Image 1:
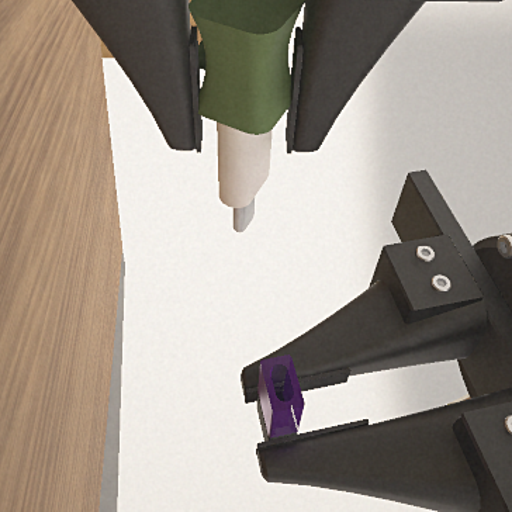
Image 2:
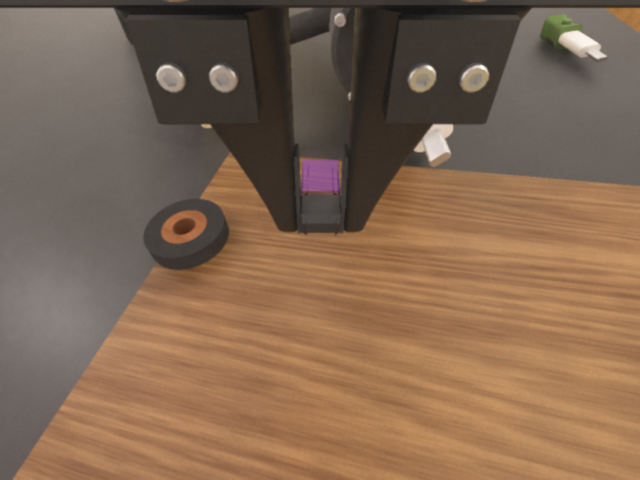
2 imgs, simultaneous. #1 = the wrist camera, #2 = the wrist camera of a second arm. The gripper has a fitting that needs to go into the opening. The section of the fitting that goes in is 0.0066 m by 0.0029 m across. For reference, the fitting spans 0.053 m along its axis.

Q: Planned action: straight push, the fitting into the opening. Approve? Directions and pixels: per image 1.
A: No. Twist the fitting 41 deg counterclockwise, as seen from its rear end. Shift the fitting 9.9 mm right and 33.2 mm toward the camera. Then push it straight in.

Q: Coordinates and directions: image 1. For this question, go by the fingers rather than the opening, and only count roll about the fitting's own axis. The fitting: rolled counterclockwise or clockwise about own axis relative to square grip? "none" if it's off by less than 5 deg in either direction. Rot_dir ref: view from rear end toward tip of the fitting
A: Clockwise

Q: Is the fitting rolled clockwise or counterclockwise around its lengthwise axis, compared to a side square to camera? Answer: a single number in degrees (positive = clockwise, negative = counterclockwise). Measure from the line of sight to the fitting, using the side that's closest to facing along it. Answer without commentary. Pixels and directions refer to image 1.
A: 27
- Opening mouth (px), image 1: (282, 382)
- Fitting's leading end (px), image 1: (243, 221)
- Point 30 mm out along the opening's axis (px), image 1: (295, 298)
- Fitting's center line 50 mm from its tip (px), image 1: (248, 20)
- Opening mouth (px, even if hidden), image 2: (320, 169)
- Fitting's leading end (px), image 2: (440, 159)
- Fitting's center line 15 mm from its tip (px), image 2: (430, 132)
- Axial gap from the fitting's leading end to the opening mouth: 4.2 mm
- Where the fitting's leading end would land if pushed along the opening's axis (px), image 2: (443, 168)
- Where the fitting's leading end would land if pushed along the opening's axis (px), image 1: (243, 233)

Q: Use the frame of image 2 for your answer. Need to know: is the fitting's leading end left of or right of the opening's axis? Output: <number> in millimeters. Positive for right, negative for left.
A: 33.5
